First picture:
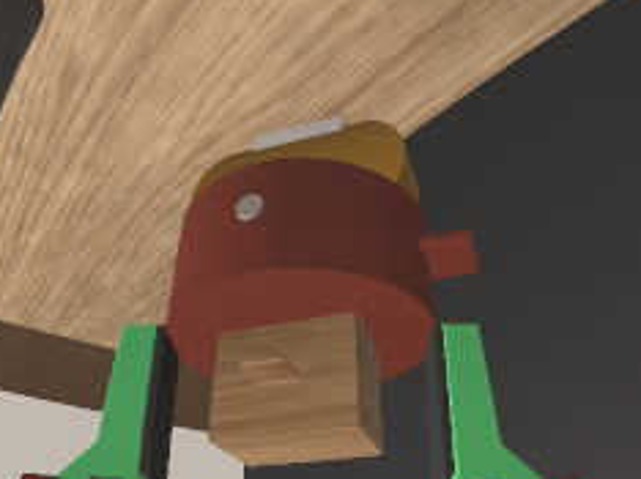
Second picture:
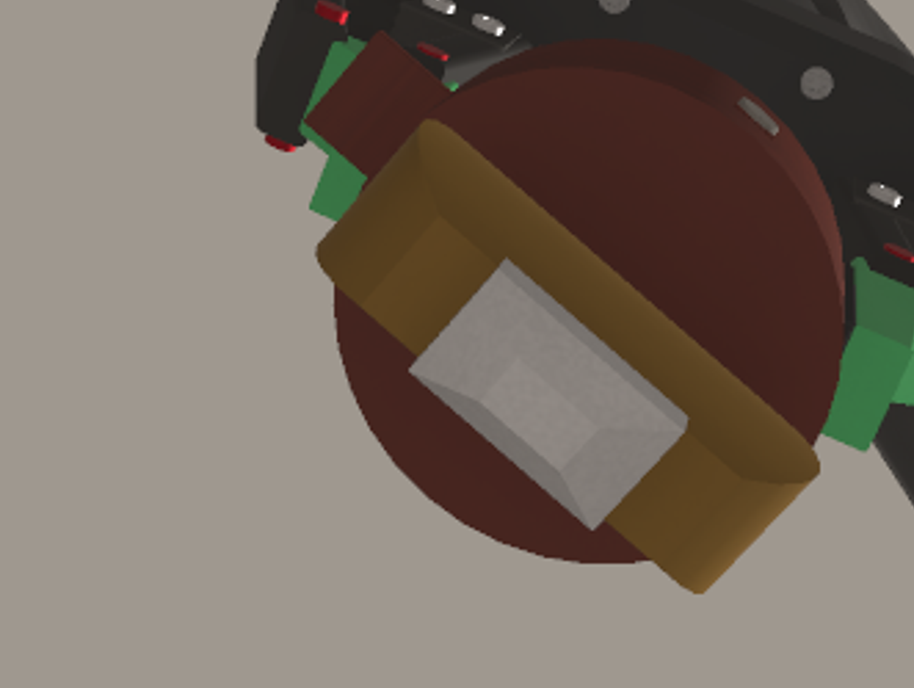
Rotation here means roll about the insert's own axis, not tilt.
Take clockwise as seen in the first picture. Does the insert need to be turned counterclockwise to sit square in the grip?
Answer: no
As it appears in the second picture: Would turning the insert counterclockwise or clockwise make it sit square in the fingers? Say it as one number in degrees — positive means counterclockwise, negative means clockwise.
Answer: +18
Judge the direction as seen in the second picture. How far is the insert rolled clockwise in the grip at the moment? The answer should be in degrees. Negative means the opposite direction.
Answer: +18
